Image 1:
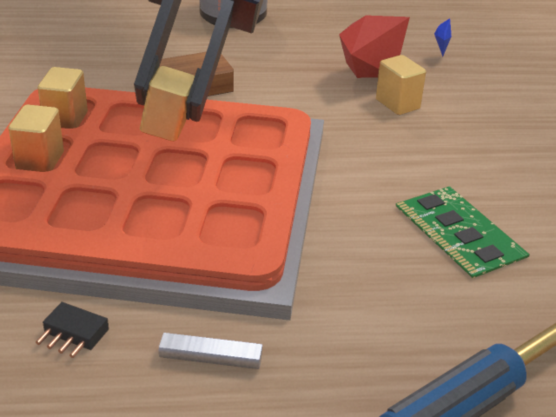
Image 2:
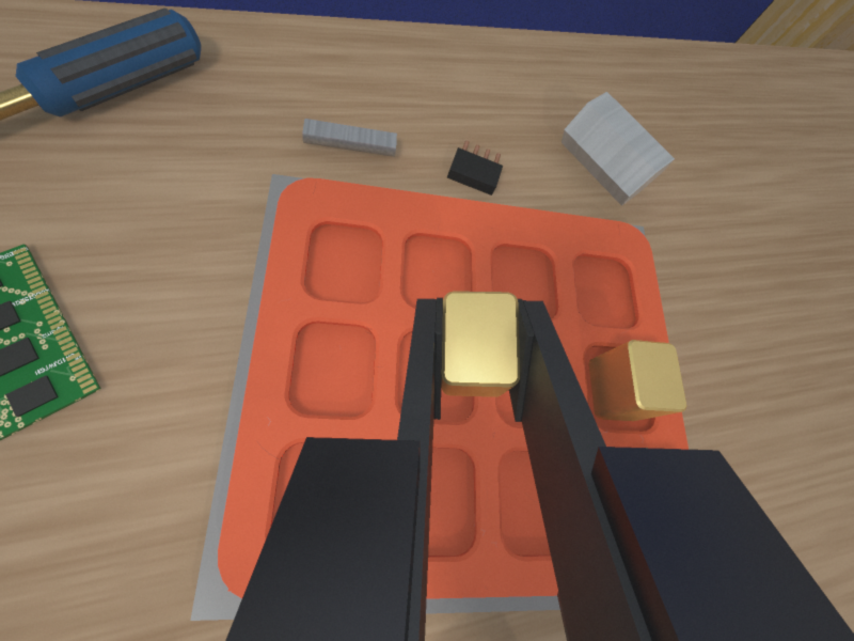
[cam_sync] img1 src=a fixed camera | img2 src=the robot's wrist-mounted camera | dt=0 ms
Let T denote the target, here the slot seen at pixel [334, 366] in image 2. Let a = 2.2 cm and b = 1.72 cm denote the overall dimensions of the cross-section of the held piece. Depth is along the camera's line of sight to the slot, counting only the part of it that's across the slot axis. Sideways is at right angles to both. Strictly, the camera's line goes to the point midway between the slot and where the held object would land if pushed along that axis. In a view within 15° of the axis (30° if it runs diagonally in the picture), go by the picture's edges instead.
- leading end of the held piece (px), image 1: [162, 126]
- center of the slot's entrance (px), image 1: [246, 173]
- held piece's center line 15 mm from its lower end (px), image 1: [169, 97]
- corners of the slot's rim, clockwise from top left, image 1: [225, 153], [277, 158], [268, 195], [213, 189]
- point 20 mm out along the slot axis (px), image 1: [247, 136]
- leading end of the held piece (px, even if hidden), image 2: [472, 356]
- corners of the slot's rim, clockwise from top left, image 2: [298, 318], [377, 325], [371, 417], [285, 413]
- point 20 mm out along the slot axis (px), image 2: [333, 348]
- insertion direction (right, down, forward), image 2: [-0.19, 0.34, 0.92]
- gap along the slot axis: 20.9 mm
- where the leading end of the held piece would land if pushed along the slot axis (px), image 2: [453, 373]
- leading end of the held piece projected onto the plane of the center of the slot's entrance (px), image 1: [164, 165]
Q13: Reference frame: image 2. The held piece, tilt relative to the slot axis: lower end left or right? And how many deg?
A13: right, 9.5°
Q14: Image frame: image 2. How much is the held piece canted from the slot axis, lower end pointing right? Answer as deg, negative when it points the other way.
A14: 9.5
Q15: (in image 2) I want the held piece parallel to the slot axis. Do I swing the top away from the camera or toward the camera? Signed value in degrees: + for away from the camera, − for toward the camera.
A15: 10.1
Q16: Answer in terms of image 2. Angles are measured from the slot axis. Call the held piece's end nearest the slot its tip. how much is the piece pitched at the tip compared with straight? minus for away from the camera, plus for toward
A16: -10.1°
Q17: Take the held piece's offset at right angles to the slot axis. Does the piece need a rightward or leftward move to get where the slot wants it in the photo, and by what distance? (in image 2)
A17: Leftward, 34.6 mm
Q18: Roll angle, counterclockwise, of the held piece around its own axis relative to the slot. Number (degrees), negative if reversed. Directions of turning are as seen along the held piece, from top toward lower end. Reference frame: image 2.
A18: 0.0
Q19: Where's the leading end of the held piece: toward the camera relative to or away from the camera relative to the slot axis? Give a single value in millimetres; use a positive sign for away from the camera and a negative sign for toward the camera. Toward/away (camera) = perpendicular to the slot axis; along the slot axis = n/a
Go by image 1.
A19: 7.5
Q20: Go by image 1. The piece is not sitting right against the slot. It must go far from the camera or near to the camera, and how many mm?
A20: Near to the camera, by 7.5 mm.
